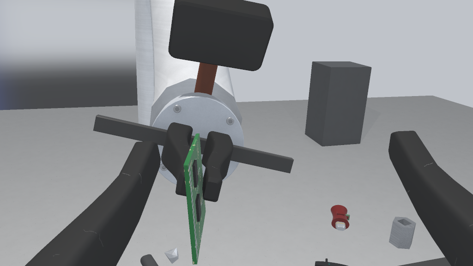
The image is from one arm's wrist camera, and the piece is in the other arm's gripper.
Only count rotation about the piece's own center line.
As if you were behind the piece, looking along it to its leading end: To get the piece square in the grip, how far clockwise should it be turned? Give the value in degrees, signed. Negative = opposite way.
-18
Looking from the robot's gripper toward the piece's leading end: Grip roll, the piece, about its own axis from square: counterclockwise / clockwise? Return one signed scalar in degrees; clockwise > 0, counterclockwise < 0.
18
